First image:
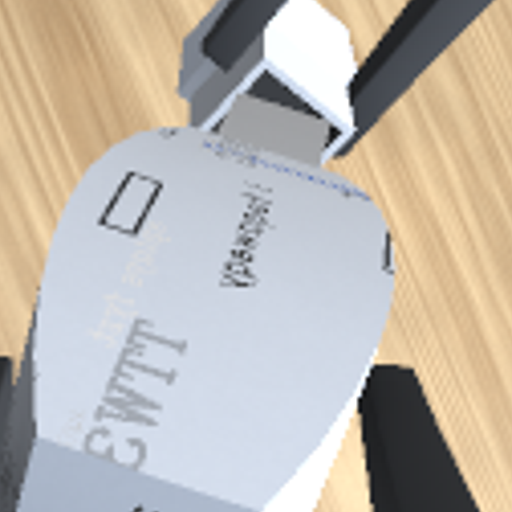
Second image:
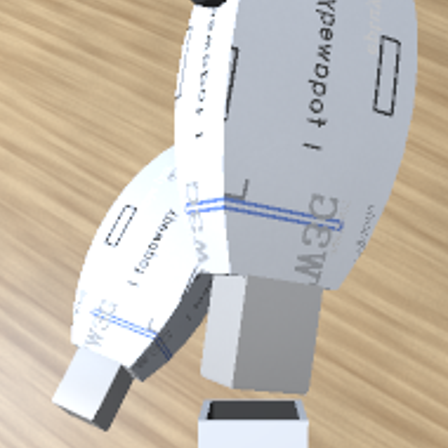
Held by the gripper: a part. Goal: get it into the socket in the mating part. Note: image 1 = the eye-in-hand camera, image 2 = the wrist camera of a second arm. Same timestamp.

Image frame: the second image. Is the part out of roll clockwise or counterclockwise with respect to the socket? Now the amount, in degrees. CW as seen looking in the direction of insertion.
counterclockwise, 24.8 degrees
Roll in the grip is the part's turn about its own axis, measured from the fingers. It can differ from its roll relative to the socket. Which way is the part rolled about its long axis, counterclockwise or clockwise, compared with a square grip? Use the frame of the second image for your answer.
clockwise
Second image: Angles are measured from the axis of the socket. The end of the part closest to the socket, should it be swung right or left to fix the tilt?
It should be swung right.
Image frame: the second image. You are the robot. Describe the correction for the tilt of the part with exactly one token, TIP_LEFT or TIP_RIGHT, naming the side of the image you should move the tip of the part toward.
TIP_RIGHT
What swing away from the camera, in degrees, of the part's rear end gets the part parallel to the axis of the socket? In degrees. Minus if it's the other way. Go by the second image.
-4.1
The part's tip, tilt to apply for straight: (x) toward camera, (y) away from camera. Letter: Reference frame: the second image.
y
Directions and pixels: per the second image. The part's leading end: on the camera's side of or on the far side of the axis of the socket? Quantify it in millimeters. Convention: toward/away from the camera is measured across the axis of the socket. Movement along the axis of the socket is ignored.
far side, 0.1 mm
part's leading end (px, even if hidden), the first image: (271,149)
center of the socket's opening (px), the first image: (270,137)
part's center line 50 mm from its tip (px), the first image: (206,327)
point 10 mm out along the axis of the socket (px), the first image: (272,167)
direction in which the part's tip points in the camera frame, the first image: [0.19, -0.28, 0.94]
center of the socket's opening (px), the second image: (252,409)
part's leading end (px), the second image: (252,385)
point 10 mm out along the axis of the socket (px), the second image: (252,347)
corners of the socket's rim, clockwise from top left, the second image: (213,401), (292,401), (297,418), (208,418)
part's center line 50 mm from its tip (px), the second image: (294,77)
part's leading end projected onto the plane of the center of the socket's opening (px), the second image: (252,409)
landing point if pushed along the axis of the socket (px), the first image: (270,137)
